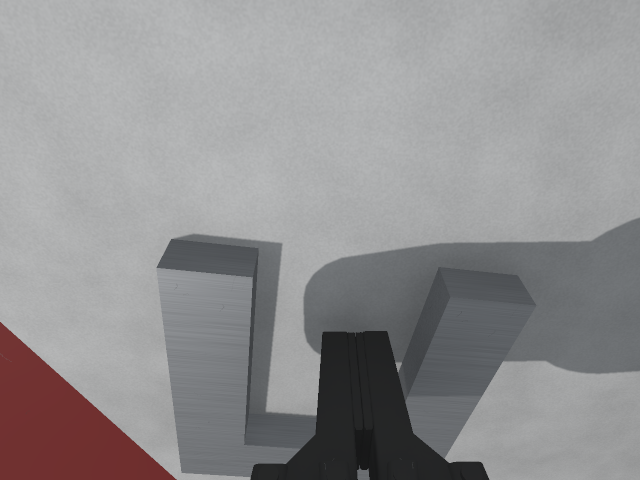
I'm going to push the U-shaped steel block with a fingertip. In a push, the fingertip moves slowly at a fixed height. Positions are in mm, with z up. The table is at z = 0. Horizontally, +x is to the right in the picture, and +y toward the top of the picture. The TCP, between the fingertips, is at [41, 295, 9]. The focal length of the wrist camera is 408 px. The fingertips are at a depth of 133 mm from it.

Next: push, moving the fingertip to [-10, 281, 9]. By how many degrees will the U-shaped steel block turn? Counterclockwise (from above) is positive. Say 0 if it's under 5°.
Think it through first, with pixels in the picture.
The push goes from [353, 354] to [206, 382].
In the picture, it goes mostly left.
The center of mass is at [321, 402]. Projected to the push's height, it's at [321, 408].
The push's line passes above the center of mass.
Pushing left, above the center of mass, turns it counterclockwise.
Answer: 14
